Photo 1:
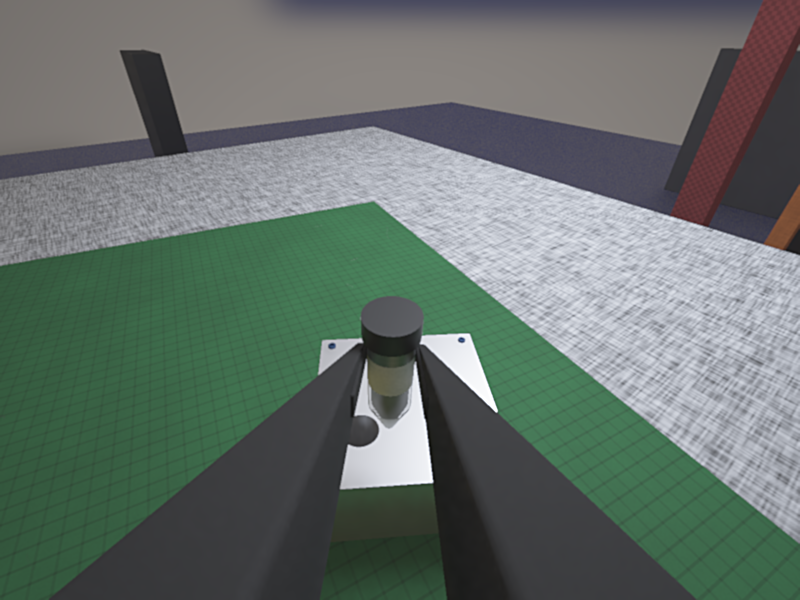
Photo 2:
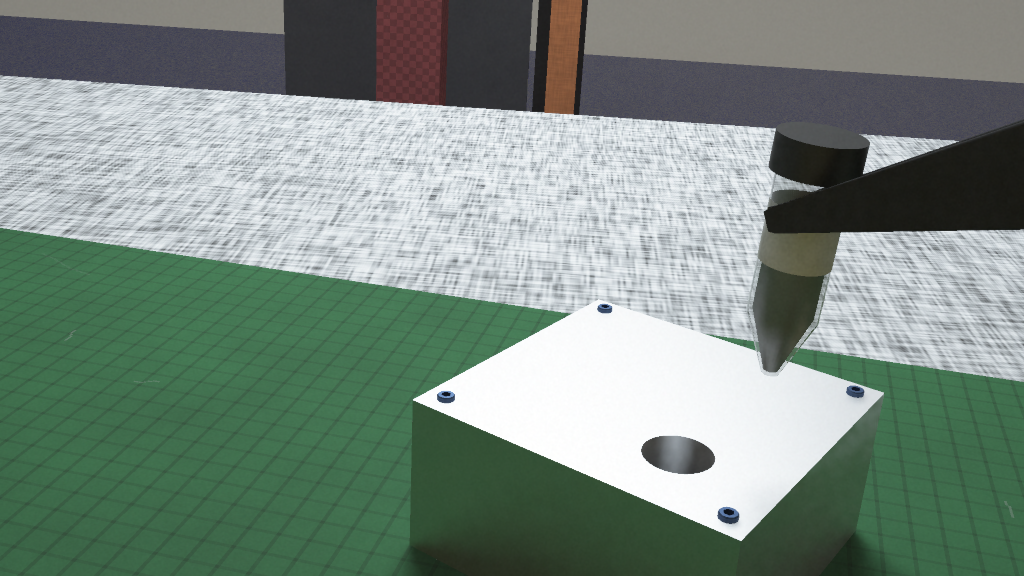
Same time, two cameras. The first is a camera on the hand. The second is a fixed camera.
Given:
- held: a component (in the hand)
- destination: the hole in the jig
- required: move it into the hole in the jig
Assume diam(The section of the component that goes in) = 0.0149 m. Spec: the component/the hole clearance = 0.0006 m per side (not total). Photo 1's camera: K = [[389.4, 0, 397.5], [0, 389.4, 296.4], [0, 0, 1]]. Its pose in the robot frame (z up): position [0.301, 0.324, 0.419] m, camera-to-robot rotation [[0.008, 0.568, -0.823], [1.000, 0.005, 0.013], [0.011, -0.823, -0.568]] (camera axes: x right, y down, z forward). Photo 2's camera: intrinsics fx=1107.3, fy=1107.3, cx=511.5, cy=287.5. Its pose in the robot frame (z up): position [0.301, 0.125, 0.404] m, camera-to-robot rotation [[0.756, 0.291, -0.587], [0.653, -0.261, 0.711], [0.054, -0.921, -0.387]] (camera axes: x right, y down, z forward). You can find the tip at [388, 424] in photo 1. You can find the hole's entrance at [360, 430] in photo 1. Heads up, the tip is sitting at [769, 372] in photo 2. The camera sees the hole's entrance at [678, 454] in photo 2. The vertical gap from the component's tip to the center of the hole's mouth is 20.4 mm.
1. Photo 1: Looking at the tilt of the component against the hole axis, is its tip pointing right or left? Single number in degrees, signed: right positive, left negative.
-1.0

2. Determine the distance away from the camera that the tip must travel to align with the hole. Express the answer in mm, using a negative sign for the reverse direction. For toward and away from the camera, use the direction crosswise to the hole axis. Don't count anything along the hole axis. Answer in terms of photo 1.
13

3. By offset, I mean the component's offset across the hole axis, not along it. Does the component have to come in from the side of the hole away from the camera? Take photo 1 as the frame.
No

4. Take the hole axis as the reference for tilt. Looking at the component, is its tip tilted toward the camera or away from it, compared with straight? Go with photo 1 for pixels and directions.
away
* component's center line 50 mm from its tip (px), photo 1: [392, 320]
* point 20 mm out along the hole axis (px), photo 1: [358, 398]
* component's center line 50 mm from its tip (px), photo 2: [820, 145]
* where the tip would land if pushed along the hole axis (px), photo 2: [756, 455]
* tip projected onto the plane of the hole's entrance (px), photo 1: [389, 457]
